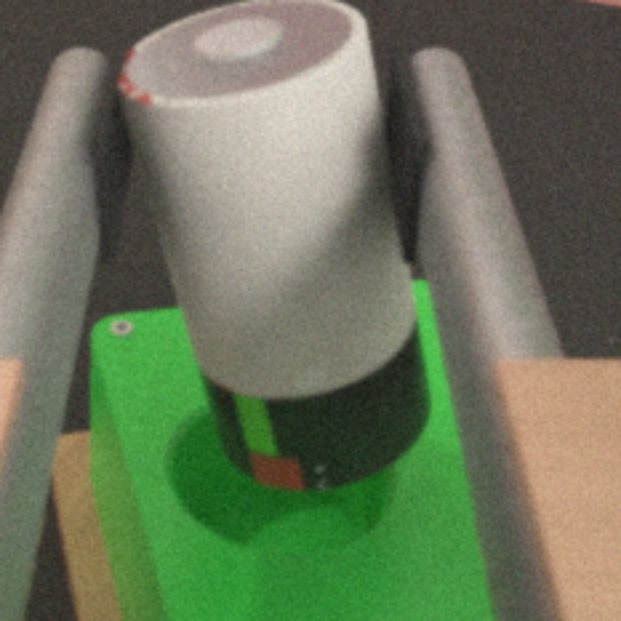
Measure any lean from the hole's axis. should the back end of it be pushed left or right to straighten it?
right
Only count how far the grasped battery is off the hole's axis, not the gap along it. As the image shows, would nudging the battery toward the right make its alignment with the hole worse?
Yes
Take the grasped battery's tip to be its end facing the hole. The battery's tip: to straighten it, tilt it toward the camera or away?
Toward, by 3.5°.
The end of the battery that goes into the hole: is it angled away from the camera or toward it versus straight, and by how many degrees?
Away from the camera, 3.5°
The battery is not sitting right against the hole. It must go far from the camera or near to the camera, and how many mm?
Far from the camera, by 1.0 mm.
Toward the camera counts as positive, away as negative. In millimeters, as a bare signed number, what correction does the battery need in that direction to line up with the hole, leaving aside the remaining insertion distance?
-1.0
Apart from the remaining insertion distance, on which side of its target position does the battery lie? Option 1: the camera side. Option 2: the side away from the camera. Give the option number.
1
